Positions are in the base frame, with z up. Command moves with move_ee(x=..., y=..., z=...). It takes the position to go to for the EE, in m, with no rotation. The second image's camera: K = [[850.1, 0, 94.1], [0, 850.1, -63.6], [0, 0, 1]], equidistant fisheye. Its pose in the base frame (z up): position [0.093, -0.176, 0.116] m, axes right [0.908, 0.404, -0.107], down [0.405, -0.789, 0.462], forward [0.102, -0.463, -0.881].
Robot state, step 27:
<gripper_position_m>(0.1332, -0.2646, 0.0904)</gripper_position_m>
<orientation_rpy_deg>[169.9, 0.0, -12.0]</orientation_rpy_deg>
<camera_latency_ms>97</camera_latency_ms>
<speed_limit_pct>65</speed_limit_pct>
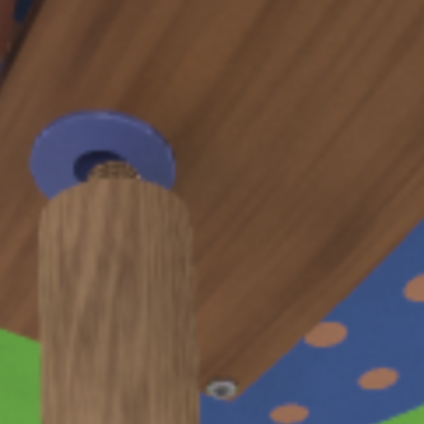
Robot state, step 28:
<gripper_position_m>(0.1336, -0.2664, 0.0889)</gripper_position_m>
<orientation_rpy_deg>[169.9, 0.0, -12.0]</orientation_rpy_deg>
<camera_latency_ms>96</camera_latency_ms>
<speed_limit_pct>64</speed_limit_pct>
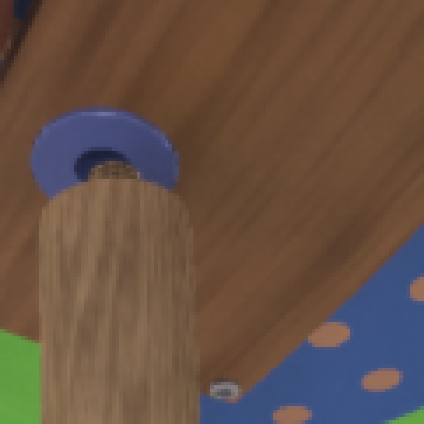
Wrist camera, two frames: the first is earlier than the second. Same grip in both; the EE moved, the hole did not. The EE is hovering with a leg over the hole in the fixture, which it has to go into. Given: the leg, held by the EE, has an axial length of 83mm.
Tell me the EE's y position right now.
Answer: -0.2664 m
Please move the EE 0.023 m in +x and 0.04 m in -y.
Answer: move_ee(x=0.1566, y=-0.3064, z=0.0889)
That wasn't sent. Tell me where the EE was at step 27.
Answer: (0.1332, -0.2646, 0.0904)
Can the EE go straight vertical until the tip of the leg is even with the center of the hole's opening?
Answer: move_ee(x=0.1336, y=-0.2664, z=0.0882)
